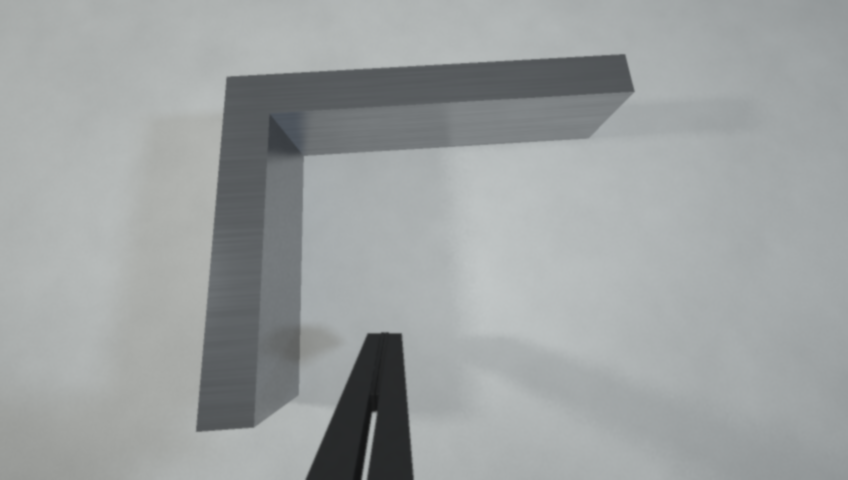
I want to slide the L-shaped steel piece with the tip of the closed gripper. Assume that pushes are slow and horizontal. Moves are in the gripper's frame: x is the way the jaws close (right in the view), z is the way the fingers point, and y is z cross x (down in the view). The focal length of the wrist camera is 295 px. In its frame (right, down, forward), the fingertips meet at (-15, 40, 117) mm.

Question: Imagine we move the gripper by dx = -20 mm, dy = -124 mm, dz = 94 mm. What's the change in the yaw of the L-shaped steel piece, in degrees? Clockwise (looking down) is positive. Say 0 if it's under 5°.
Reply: 0

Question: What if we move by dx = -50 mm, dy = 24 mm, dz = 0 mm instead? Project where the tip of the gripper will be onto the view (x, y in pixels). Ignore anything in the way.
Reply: (273, 384)

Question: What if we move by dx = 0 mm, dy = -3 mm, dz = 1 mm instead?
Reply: (385, 330)

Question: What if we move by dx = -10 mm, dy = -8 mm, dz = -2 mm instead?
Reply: (357, 329)

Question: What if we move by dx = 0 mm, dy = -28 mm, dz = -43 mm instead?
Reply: (356, 385)
